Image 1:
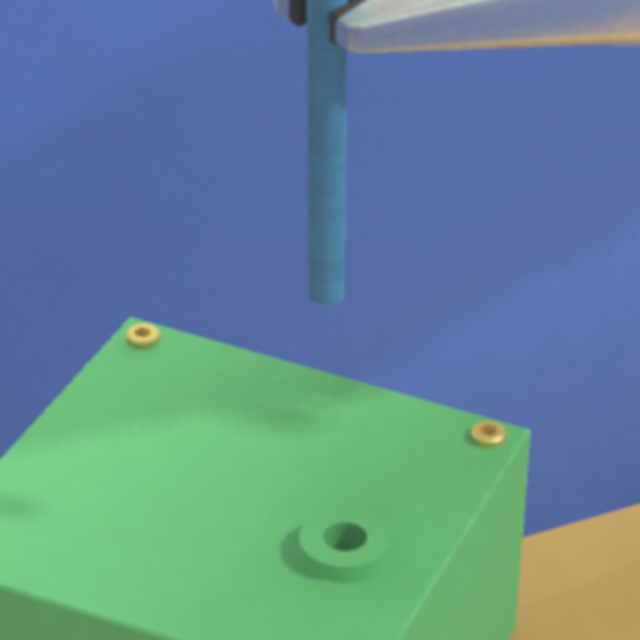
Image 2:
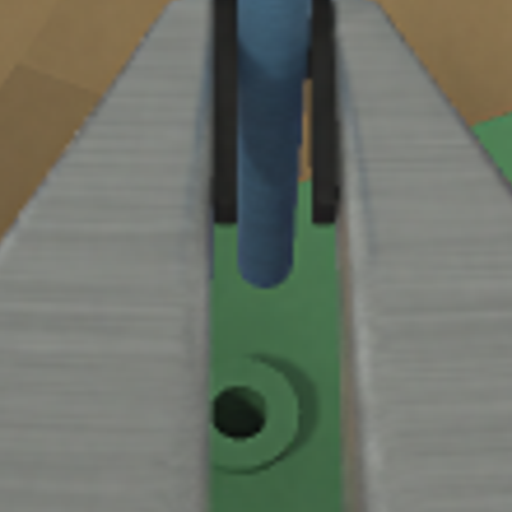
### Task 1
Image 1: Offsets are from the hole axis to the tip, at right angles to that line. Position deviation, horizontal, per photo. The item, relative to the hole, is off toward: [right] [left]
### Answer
Left

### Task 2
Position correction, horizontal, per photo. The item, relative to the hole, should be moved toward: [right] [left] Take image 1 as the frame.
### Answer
Right

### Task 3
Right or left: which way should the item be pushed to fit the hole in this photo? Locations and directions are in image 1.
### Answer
It should be pushed to the right.
